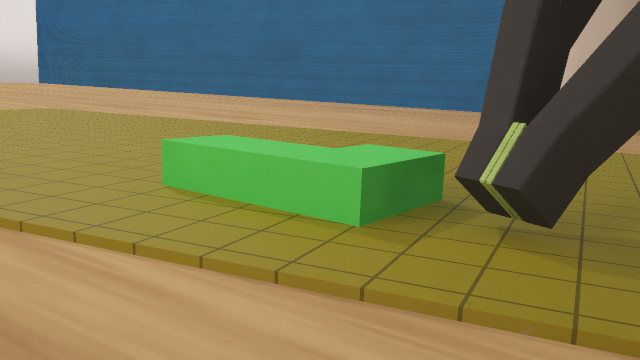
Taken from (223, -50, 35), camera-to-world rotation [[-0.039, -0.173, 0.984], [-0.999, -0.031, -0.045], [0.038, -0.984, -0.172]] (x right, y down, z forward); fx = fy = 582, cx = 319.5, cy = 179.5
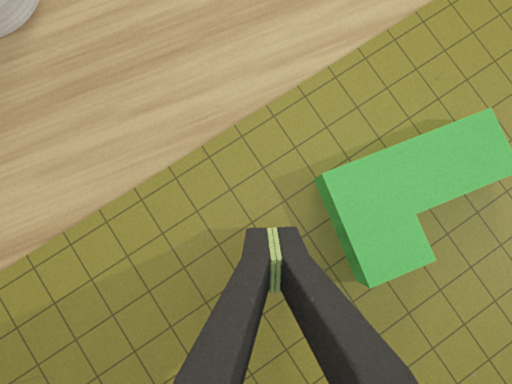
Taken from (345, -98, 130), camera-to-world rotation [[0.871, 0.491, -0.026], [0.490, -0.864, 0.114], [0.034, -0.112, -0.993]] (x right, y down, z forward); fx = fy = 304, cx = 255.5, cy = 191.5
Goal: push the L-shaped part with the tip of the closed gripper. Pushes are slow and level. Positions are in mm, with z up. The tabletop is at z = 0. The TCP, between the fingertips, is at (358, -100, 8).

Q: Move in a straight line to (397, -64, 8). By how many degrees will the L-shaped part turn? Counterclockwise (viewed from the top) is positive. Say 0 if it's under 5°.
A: 9
